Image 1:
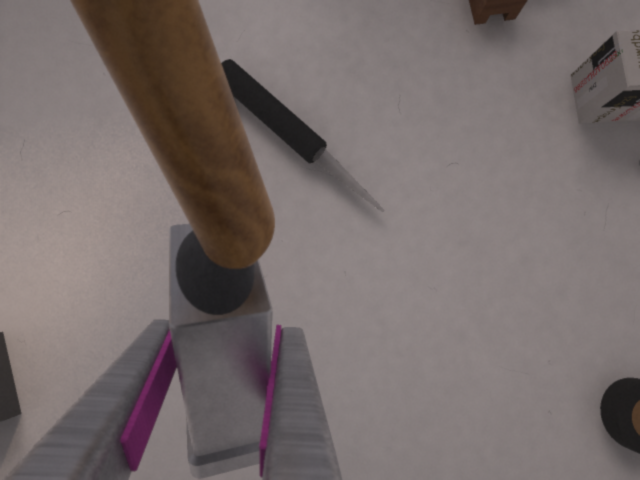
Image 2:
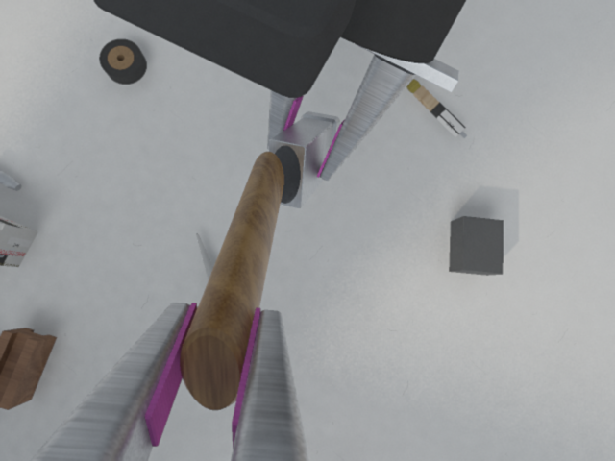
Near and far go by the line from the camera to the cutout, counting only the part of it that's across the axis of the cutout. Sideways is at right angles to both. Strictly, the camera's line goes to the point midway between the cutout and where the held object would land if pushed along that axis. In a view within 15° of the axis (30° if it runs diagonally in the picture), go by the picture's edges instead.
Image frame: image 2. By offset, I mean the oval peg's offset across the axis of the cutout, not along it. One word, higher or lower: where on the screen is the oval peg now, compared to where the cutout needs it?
higher
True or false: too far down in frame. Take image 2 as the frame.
False
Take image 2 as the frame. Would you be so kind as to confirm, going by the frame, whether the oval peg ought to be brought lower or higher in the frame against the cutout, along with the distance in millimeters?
Lower, 3.9 mm
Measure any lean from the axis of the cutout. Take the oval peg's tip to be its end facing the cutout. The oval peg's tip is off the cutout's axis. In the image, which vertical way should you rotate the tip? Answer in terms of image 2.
Down
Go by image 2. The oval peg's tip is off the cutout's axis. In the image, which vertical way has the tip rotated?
Up
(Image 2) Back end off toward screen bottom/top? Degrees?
Toward screen bottom, 14°
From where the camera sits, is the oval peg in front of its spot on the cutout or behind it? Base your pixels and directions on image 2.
behind
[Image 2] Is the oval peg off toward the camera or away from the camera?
away from the camera
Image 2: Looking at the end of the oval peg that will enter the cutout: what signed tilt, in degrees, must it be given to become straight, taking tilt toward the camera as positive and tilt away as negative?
11°
